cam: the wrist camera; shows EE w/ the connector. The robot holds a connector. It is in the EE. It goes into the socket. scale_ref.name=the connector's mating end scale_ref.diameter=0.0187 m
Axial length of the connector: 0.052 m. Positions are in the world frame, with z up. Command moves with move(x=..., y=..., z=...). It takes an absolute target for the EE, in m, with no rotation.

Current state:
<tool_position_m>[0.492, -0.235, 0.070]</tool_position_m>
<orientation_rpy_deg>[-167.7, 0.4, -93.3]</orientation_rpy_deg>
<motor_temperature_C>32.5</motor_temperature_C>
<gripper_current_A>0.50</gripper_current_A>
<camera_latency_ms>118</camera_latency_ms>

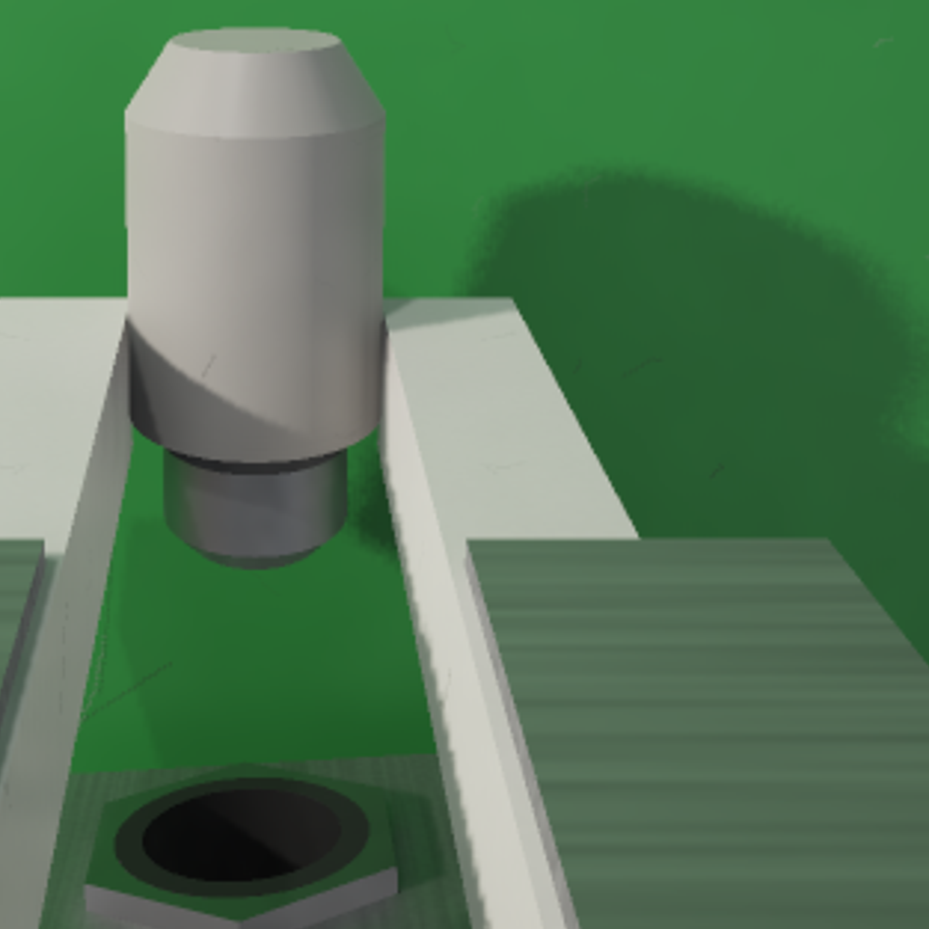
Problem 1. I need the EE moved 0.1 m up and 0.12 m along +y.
move(x=0.492, y=-0.115, z=0.170)
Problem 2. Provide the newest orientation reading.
[-167.7, 0.4, -93.3]
